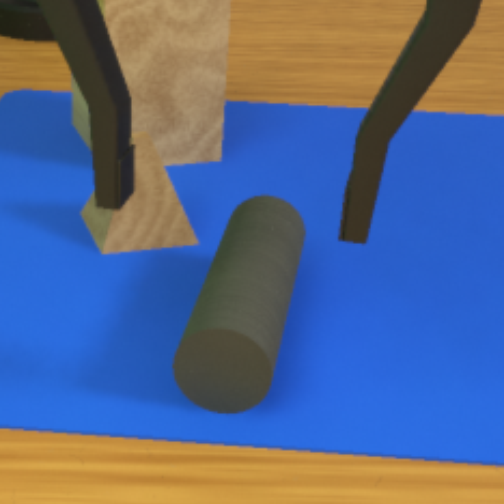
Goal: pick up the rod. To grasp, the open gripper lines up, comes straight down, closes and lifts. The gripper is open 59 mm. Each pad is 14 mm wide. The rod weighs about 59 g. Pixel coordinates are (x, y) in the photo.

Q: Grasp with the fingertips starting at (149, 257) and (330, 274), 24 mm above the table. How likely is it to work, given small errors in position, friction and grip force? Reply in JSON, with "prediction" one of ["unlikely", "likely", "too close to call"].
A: {"prediction": "unlikely"}
